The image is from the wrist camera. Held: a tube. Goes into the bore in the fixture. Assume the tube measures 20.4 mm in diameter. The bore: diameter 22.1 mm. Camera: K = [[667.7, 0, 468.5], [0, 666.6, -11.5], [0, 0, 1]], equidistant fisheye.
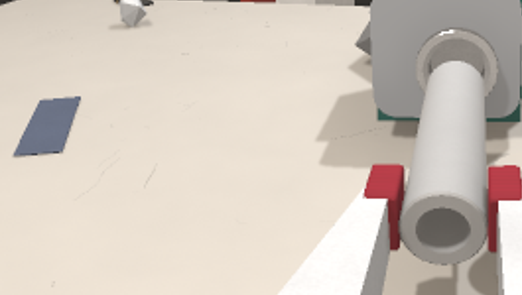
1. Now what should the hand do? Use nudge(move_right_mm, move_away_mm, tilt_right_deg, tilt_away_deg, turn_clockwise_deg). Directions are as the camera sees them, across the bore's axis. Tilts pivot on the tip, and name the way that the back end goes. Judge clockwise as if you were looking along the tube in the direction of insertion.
nudge(-0.3, 0.3, 0, 0, 0)
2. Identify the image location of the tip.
(455, 87)
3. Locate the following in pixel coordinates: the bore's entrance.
(456, 70)
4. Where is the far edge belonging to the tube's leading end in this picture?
(453, 114)
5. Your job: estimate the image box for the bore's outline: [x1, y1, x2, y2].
[428, 43, 484, 96]
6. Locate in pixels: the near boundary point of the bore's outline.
(458, 43)
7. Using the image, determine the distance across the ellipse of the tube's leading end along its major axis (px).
57 px
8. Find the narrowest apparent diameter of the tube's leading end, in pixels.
53 px
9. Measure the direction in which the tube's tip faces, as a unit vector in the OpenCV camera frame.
[0.01, -0.21, 0.98]
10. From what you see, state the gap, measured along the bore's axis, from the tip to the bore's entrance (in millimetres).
19.9 mm
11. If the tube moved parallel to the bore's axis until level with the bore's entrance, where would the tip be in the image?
(457, 69)
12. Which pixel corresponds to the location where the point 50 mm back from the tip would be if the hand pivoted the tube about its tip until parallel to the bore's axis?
(450, 148)
